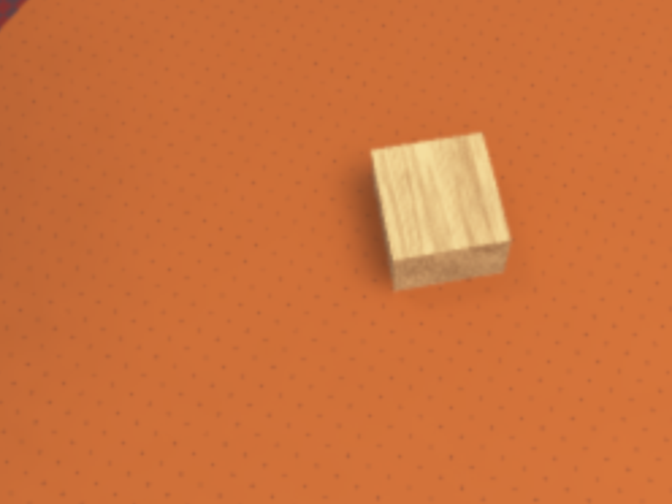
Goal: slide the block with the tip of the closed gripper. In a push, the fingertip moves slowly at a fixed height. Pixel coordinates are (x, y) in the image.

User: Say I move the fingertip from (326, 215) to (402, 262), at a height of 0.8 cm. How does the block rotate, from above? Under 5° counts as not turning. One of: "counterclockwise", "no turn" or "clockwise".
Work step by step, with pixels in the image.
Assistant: In the image, it goes mostly right.
The center of mass is at (438, 212). Projected to the push's height, it's at (437, 219).
The push's line passes below the center of mass.
Pushing right, below the center of mass, turns it counterclockwise.
Answer: counterclockwise
